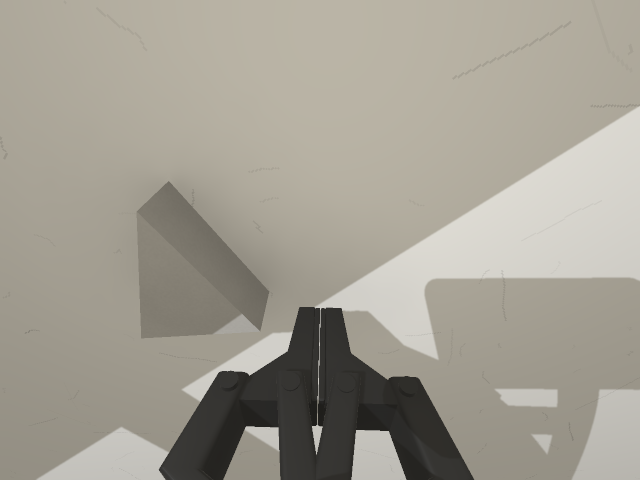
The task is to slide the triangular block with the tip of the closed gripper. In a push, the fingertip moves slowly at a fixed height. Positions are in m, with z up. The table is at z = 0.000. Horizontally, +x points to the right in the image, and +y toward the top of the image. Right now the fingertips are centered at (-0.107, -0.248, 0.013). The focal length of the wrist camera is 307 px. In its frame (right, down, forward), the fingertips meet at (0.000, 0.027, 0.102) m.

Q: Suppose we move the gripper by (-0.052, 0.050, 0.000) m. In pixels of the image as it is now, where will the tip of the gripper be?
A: (107, 178)

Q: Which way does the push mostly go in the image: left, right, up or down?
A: left

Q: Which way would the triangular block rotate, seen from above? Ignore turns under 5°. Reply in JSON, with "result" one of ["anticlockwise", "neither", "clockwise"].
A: {"result": "anticlockwise"}

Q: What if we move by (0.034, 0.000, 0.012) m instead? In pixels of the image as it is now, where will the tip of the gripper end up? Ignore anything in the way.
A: (434, 356)
